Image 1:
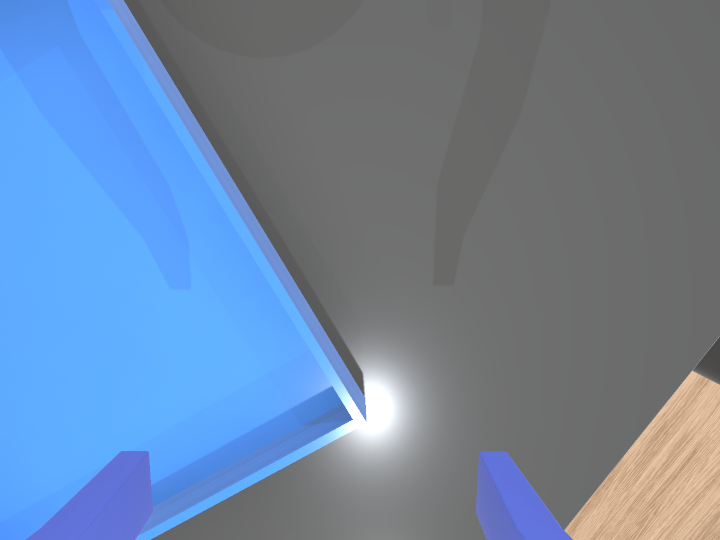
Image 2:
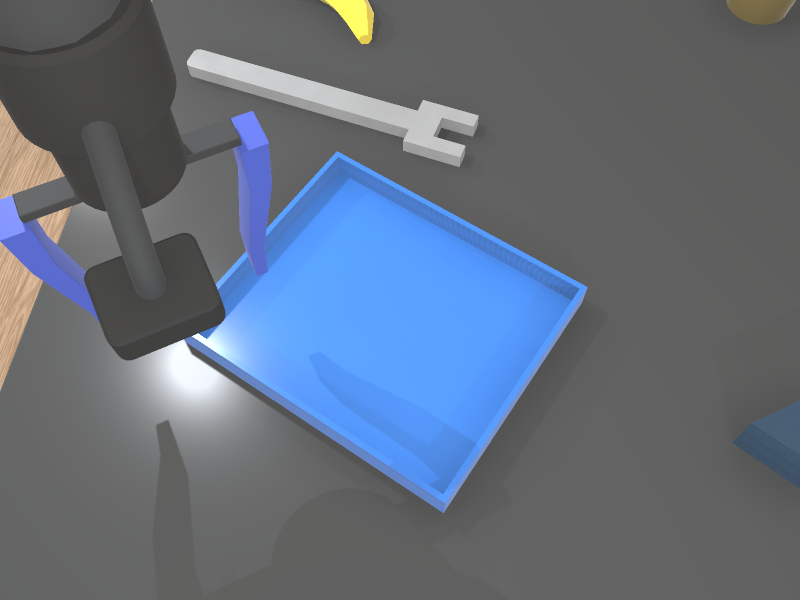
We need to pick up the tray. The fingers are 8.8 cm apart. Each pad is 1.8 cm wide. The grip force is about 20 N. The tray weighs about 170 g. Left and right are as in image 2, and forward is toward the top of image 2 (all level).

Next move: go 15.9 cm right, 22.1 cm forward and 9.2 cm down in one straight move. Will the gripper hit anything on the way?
Yes
